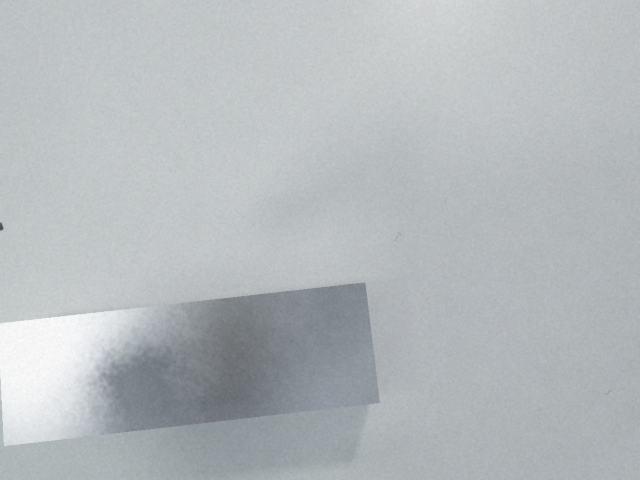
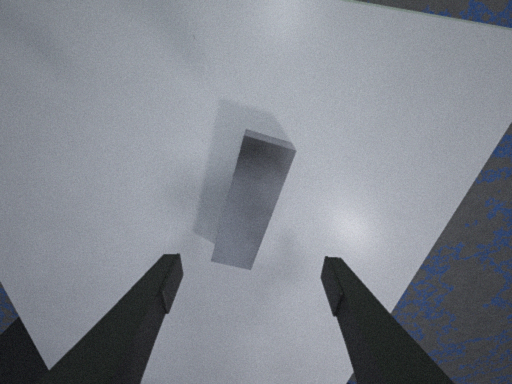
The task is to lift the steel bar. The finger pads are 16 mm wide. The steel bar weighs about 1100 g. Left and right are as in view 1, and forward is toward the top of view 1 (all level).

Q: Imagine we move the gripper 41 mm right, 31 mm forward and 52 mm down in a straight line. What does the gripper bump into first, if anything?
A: Nothing
